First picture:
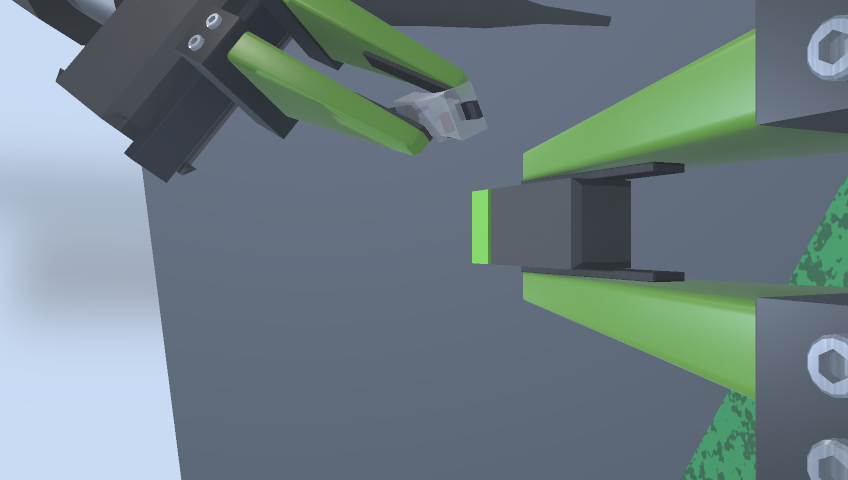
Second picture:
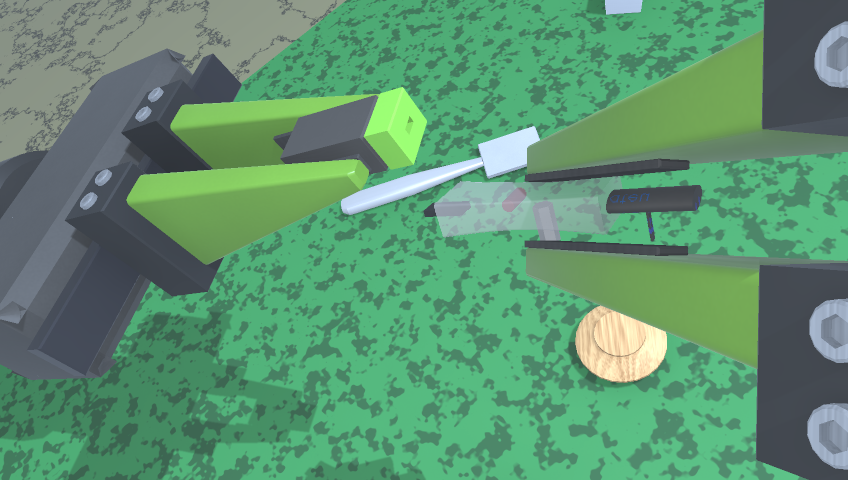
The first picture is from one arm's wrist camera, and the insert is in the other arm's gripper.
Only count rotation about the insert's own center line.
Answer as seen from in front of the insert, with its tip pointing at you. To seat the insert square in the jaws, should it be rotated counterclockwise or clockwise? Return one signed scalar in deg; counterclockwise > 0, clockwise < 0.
27
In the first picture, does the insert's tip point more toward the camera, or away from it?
Toward
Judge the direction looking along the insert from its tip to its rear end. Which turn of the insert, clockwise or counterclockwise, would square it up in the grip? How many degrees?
Counterclockwise, 27 degrees
